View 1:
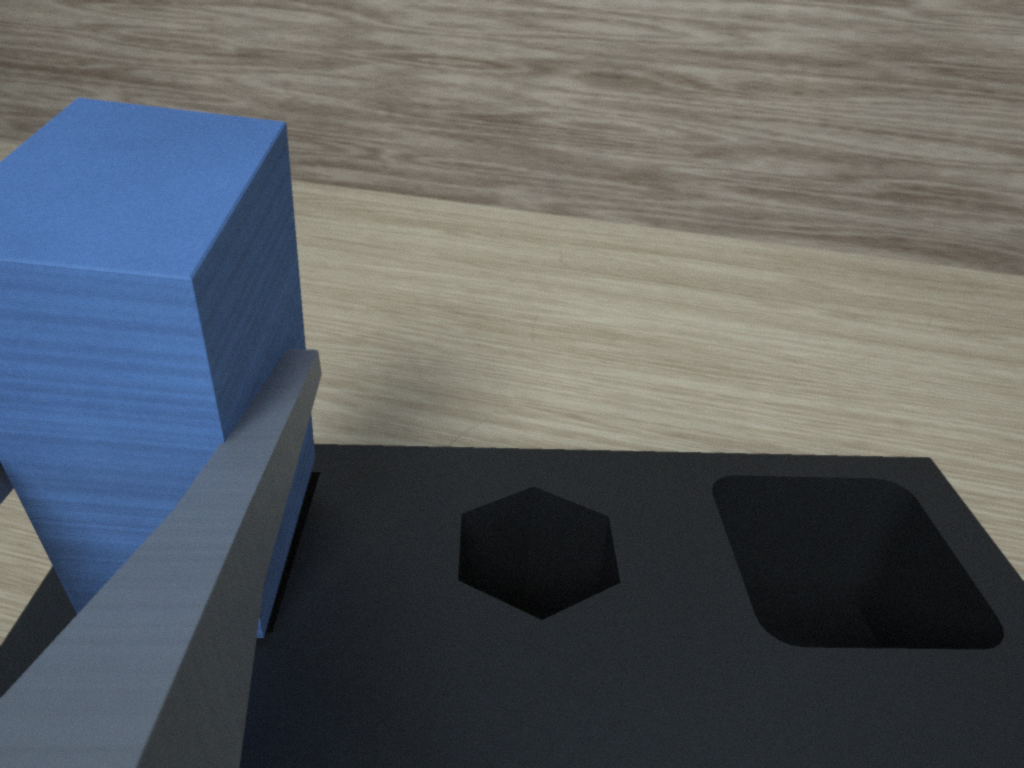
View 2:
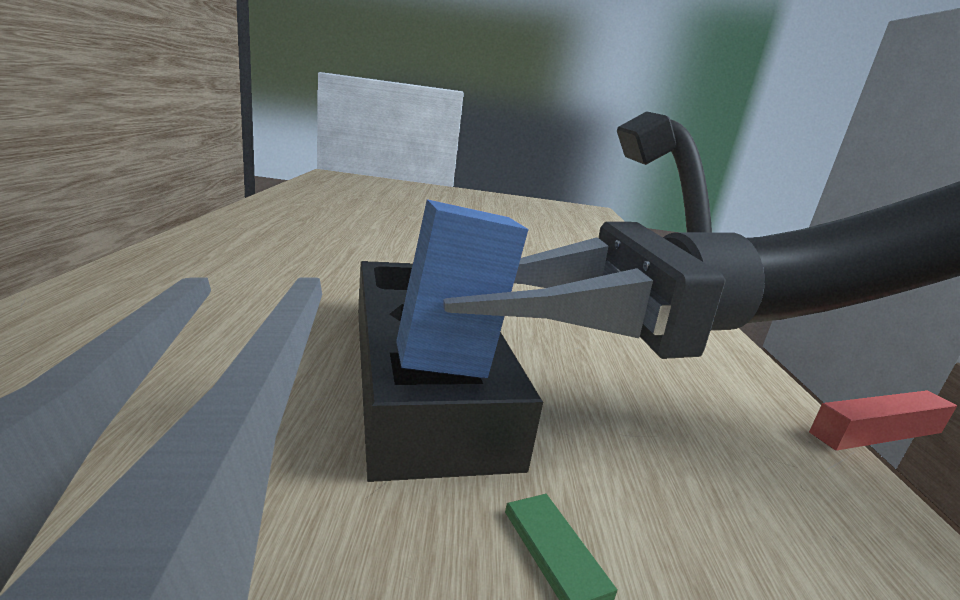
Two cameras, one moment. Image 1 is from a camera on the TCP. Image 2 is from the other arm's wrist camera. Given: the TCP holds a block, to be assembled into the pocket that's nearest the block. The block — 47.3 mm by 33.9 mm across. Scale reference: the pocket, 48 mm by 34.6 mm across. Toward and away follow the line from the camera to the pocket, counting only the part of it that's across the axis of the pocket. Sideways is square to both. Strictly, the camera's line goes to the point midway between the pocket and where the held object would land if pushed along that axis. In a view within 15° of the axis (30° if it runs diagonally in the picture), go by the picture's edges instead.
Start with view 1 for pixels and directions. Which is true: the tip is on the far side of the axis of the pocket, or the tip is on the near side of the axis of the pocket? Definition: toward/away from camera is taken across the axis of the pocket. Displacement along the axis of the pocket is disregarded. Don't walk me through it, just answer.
Near side
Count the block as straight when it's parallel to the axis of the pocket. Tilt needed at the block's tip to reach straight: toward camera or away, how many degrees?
Toward, 8.6°
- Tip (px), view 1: [212, 532]
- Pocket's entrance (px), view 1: [221, 541]
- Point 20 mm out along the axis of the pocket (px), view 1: [204, 472]
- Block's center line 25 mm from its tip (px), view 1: [193, 453]
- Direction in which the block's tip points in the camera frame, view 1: [-0.12, 0.74, 0.66]
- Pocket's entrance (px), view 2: [434, 367]
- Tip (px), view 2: [440, 359]
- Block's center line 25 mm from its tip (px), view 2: [450, 318]
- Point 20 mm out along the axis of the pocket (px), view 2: [438, 336]
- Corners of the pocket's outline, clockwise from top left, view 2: [389, 352], [469, 352], [483, 383], [394, 385]
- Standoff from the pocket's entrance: 5.3 mm
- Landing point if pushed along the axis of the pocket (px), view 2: [439, 367]
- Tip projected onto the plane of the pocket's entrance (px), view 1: [217, 549]
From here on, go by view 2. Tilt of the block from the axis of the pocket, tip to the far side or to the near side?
Near side
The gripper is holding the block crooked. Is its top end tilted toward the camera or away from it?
away
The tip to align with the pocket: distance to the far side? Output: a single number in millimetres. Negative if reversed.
-0.5
